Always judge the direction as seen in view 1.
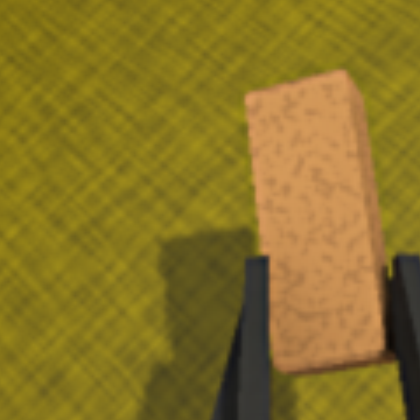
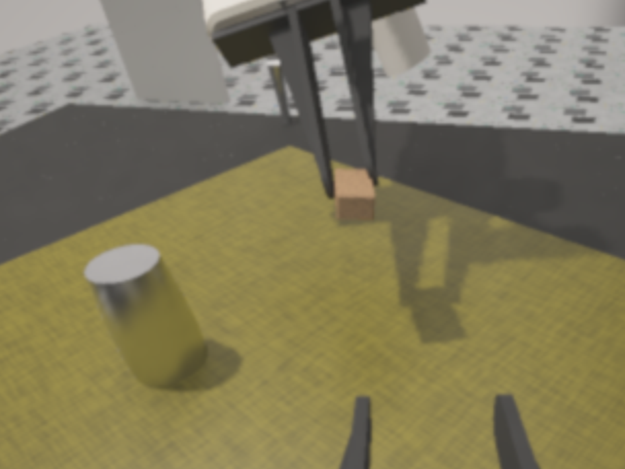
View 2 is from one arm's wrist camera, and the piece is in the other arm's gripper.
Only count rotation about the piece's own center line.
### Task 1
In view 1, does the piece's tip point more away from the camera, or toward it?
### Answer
away
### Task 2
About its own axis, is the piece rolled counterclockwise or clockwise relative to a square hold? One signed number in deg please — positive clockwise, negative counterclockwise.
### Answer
-19
